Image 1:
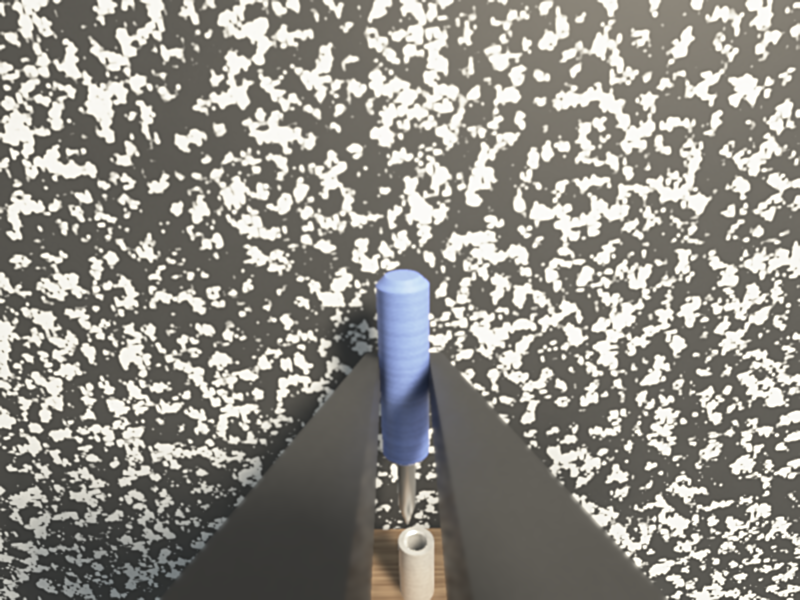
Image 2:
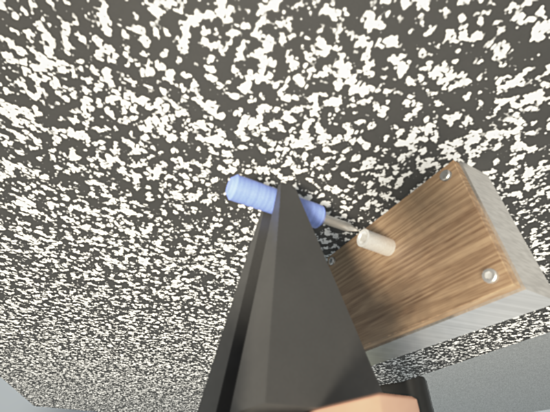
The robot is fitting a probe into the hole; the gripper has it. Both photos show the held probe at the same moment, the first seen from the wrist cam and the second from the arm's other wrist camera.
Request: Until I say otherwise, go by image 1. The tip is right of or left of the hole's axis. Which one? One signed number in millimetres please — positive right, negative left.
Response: -2

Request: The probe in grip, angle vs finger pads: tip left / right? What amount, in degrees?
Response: 0°

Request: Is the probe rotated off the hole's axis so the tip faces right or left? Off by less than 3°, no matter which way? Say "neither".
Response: neither

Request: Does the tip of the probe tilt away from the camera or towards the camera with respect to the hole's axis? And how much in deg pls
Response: 2° away

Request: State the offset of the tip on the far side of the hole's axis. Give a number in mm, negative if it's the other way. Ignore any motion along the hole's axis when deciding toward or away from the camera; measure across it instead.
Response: +5

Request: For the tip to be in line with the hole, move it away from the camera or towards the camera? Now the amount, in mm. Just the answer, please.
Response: 5 mm towards
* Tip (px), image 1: (407, 523)
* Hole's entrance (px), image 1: (416, 540)
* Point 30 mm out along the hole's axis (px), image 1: (414, 441)
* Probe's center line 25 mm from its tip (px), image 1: (405, 446)
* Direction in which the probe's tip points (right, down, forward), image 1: [0.02, 0.93, 0.36]
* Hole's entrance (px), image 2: (362, 237)
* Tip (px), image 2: (358, 230)
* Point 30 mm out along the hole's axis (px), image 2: (310, 218)
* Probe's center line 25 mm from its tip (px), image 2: (316, 216)
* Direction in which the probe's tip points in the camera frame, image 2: [0.88, 0.30, 0.37]
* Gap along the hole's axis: 0 mm
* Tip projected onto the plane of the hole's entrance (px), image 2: (358, 230)
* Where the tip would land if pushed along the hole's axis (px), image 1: (407, 524)

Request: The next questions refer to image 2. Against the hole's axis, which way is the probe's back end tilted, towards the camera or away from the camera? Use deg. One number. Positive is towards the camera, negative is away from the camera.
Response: +1
